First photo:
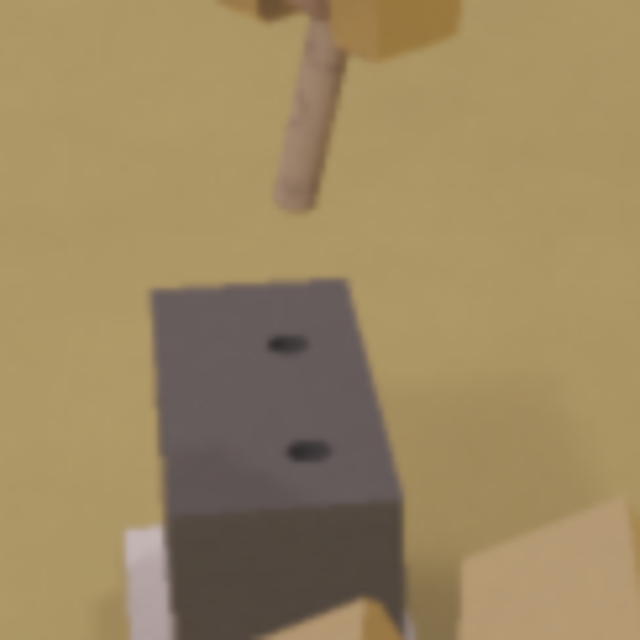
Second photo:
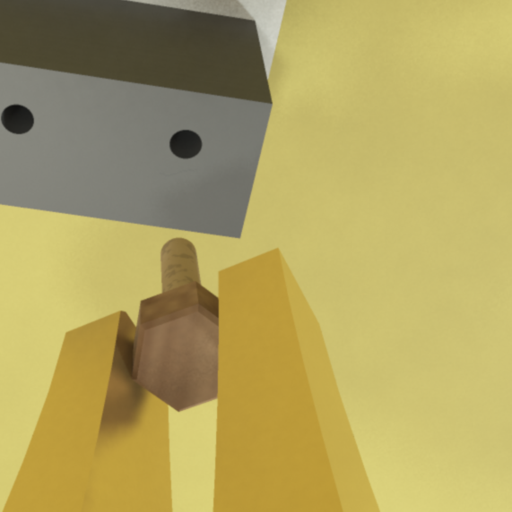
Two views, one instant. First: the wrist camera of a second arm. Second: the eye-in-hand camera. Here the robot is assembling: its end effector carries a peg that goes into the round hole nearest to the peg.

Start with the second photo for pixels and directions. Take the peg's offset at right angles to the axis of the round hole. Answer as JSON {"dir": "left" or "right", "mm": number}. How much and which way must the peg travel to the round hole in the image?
{"dir": "right", "mm": 1.0}
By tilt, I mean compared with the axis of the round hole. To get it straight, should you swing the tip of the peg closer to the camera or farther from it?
closer
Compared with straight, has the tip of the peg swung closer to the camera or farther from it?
farther
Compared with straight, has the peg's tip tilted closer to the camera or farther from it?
Farther from the camera.
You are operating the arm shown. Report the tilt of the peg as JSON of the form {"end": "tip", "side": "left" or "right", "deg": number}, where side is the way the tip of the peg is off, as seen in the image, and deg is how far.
{"end": "tip", "side": "left", "deg": 2}
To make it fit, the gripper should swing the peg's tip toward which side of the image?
Right
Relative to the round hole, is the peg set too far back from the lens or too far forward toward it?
Too far back from the lens, 0.8 mm.
